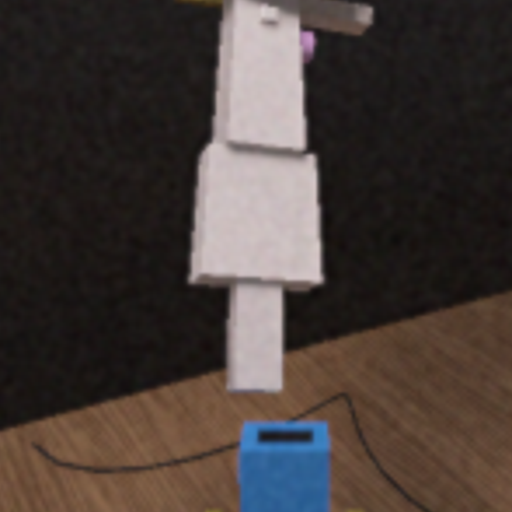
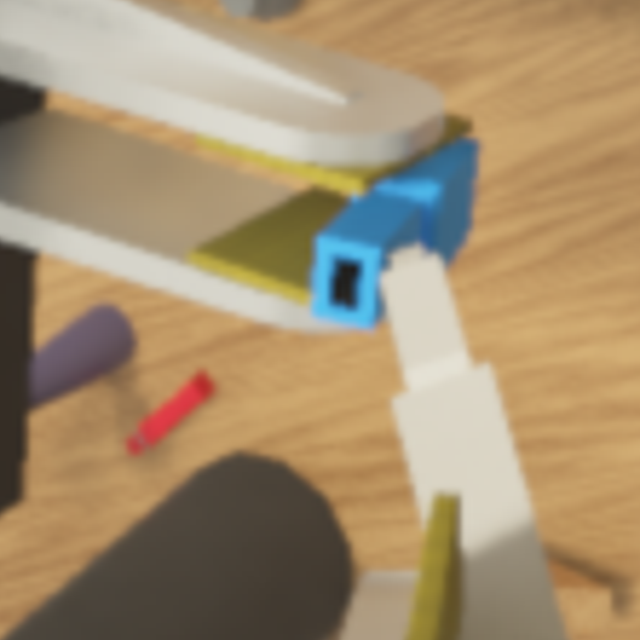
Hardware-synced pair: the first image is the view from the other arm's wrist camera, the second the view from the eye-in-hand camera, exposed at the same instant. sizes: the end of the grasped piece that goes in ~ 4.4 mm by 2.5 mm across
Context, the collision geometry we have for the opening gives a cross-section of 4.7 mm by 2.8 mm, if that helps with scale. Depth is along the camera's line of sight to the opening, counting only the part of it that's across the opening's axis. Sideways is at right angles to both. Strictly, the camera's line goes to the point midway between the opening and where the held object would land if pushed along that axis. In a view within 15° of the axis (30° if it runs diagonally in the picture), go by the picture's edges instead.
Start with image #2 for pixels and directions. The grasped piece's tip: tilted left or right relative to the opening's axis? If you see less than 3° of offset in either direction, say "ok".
Left
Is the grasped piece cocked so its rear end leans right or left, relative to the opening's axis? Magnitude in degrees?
Right, 22°
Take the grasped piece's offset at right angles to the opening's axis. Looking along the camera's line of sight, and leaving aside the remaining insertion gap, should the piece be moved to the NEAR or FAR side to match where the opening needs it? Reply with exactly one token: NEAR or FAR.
FAR
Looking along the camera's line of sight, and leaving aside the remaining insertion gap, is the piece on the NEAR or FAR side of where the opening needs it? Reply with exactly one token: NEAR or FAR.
NEAR
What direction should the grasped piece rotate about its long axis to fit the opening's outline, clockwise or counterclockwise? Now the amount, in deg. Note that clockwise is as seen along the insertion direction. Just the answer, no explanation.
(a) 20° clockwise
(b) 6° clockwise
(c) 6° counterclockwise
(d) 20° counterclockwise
a
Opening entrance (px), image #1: (285, 436)
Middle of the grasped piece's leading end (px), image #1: (254, 391)
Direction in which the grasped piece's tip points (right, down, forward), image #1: [0.01, 0.92, -0.40]
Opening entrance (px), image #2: (345, 283)
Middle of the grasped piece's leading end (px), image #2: (412, 272)
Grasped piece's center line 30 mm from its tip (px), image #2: (474, 500)
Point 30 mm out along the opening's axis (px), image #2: (160, 492)
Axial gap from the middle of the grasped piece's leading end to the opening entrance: 1.5 mm
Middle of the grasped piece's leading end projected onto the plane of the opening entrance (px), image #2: (418, 264)
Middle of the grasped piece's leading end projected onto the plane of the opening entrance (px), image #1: (254, 407)
